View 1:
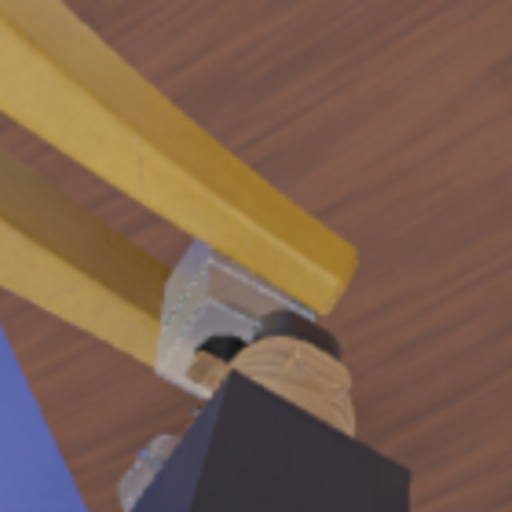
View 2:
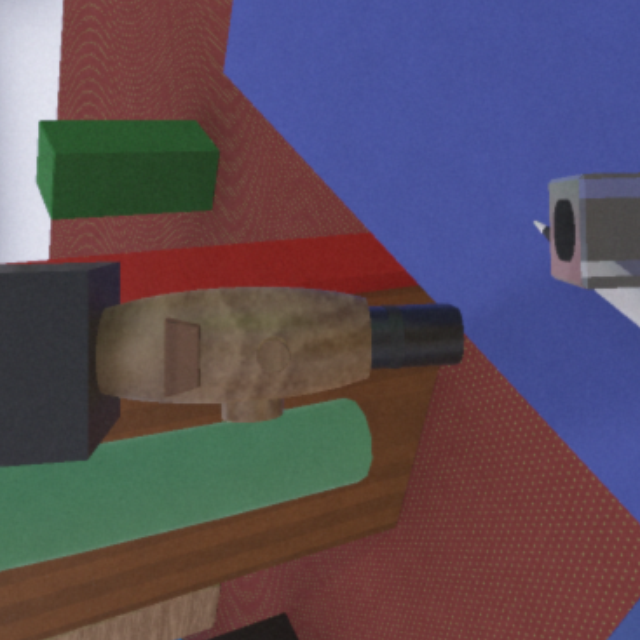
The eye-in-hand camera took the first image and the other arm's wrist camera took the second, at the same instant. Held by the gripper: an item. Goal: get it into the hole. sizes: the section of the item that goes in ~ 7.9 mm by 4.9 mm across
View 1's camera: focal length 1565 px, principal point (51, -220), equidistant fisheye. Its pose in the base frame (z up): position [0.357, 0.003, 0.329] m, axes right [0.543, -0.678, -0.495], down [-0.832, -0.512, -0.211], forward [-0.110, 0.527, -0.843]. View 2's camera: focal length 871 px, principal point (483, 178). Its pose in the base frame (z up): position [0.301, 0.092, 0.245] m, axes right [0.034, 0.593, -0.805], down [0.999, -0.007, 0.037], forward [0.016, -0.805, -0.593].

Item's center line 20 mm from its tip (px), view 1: (278, 442)
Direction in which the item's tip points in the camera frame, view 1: [0.22, -0.02, 0.98]

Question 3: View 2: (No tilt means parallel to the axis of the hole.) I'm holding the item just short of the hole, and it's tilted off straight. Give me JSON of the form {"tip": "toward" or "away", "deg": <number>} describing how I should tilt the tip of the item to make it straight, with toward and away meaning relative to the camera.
{"tip": "toward", "deg": 6}

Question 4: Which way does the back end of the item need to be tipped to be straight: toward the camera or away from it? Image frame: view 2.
The back end needs to be tipped away from the camera.
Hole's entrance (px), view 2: (563, 230)
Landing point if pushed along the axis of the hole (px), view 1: (294, 298)
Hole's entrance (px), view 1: (237, 367)

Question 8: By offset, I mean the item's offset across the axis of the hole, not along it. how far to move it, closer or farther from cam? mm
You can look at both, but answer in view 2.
closer, 1.4 mm

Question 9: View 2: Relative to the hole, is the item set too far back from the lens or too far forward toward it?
Too far back from the lens, 1.4 mm.

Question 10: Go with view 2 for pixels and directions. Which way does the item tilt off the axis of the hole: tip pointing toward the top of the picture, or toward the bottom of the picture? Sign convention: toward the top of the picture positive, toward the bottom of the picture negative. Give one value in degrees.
0

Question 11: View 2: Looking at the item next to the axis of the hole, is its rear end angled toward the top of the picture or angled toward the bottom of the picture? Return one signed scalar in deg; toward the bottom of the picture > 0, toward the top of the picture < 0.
0
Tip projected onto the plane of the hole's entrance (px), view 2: (564, 328)
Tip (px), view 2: (454, 333)
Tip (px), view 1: (297, 343)

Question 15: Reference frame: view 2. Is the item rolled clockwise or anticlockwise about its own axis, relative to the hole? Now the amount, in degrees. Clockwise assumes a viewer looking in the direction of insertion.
0 deg
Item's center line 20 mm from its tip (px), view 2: (212, 345)
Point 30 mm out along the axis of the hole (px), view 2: (209, 239)
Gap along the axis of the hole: 9.7 mm
